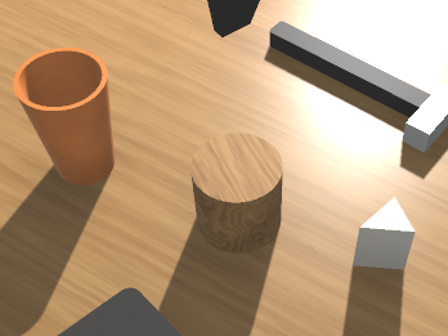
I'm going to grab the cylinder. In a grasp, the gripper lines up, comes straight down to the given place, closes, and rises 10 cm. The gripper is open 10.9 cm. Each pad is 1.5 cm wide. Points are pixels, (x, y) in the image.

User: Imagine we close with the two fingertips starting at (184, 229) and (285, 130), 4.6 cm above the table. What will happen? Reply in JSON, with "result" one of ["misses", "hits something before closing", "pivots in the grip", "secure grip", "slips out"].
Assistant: {"result": "secure grip"}
